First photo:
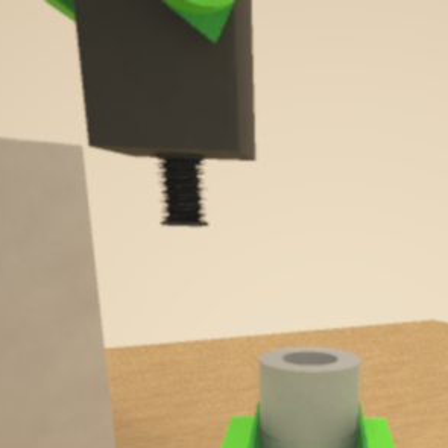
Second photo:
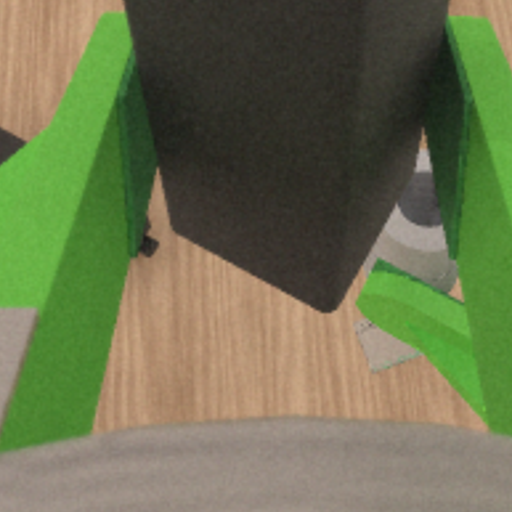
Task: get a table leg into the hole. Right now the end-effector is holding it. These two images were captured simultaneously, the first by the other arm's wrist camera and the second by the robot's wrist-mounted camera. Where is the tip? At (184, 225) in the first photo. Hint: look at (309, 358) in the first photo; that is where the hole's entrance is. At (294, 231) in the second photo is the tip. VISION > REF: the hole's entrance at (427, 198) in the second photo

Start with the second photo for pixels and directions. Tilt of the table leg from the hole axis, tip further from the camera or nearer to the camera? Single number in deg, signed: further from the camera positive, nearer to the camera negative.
0.0
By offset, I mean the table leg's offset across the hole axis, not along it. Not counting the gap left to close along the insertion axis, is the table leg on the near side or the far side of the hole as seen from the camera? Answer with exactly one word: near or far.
near
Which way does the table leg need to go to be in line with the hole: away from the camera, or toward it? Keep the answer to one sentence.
It needs to go away from the camera.
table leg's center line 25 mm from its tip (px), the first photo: (173, 43)
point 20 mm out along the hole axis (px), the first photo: (311, 224)
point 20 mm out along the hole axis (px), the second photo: (444, 132)
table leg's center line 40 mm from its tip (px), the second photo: (297, 51)
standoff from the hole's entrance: 18.8 mm
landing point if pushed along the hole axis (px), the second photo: (294, 286)
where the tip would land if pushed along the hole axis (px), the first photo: (192, 340)
